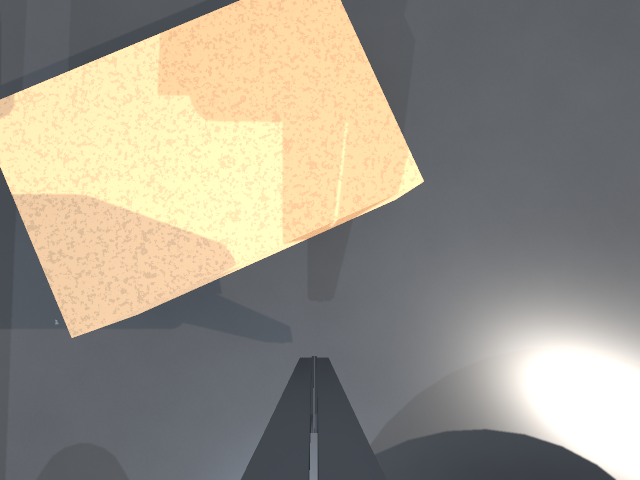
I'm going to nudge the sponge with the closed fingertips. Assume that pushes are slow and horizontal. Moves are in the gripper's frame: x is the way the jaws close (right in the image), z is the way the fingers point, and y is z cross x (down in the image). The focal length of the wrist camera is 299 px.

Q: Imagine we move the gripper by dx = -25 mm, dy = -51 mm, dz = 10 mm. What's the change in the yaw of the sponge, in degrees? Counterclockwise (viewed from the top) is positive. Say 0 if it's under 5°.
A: 0

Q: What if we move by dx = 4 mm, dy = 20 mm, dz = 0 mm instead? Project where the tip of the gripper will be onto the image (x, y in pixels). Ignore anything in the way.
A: (323, 415)

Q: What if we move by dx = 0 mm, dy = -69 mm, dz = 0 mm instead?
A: (315, 156)
